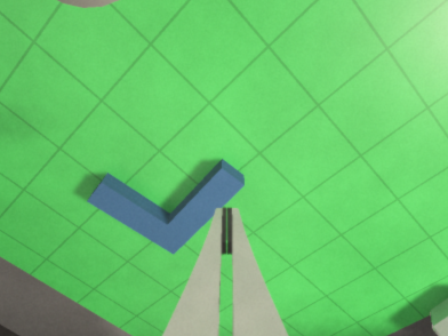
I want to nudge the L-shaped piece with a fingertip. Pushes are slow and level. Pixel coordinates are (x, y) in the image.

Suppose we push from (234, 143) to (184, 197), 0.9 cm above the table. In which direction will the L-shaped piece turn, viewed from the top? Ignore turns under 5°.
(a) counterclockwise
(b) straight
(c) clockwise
b
